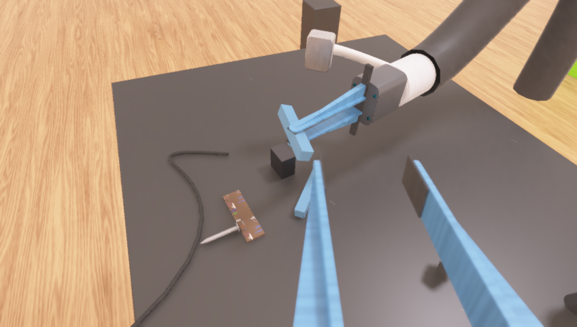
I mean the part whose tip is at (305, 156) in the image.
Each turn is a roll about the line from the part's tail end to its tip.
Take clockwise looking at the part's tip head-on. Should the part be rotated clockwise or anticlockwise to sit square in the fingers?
Anticlockwise
